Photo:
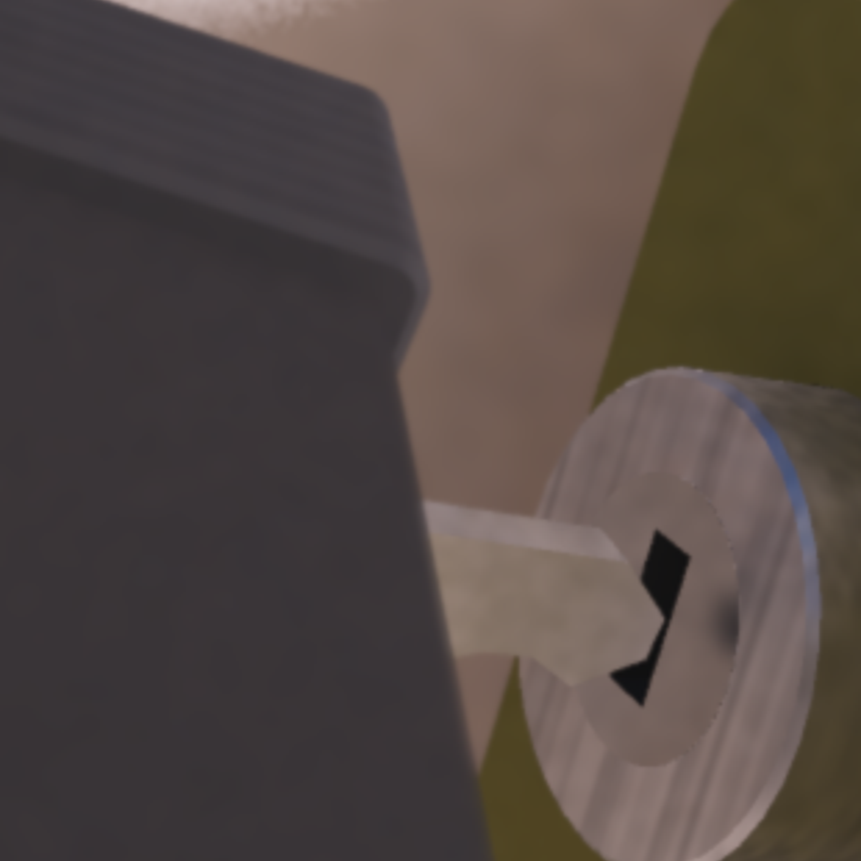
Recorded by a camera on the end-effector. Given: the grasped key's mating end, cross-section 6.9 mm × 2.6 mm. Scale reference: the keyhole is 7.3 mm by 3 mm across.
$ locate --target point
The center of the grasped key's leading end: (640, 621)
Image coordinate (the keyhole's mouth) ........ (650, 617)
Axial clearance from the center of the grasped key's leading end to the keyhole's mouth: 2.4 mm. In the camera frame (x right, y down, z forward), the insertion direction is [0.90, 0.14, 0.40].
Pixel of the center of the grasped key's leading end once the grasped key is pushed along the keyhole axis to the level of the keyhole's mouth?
(687, 625)
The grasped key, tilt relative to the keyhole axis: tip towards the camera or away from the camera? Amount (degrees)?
1 degree away
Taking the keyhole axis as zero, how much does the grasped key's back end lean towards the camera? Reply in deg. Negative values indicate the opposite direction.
1
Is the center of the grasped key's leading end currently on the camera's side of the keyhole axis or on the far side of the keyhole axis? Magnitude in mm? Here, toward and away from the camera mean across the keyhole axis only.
2.8 mm to the camera's side
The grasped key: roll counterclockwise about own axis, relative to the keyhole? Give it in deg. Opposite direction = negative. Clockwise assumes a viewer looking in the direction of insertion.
-8
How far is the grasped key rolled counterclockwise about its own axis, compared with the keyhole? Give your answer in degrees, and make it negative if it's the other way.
-8
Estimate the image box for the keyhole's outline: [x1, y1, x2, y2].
[609, 528, 692, 708]
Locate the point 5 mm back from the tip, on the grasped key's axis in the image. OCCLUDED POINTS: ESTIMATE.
(543, 608)
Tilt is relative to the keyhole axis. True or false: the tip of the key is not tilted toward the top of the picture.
True
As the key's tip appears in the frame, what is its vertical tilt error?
Tip tilted down
